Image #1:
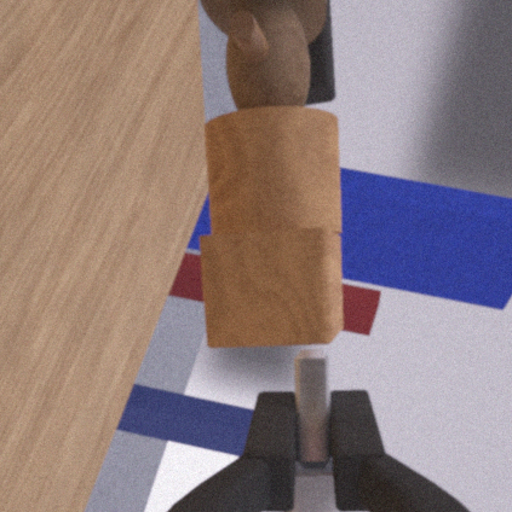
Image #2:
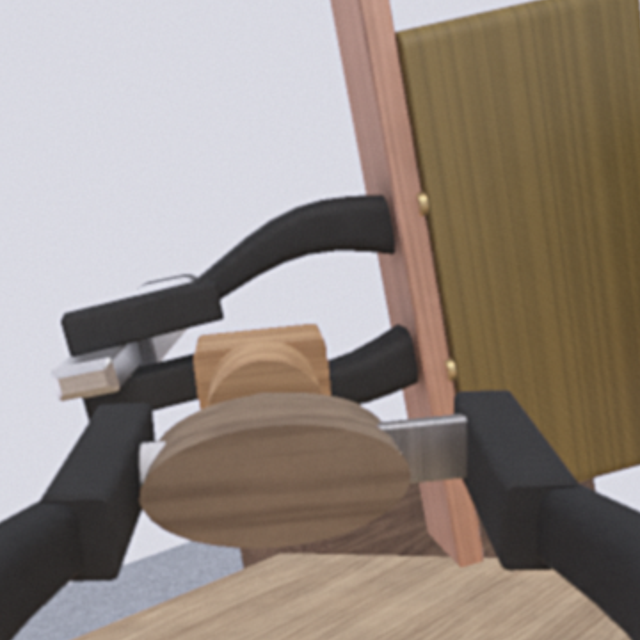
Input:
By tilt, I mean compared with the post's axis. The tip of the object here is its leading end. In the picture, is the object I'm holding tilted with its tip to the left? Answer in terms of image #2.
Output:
Yes

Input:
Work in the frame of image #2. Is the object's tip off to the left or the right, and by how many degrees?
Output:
The left, 7.1°

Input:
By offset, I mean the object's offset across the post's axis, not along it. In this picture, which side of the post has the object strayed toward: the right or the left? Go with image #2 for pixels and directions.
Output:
It has strayed toward the right.

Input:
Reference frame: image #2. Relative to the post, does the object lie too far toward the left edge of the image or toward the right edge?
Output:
It lies too far toward the right edge.

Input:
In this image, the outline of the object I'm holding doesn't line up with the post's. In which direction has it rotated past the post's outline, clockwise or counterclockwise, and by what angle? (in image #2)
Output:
Clockwise, 6.9°.

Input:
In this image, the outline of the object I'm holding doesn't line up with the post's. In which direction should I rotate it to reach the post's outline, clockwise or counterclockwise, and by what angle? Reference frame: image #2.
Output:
Counterclockwise, 6.9°.

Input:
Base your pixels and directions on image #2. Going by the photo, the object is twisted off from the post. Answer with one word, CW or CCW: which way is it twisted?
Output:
CW

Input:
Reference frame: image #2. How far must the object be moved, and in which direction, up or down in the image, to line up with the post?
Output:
3.4 mm down

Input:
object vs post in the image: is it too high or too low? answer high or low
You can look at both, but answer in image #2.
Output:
high

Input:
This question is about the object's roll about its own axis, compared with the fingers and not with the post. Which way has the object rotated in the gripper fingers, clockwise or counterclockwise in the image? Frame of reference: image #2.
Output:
Counterclockwise

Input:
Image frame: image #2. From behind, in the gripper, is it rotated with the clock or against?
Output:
against
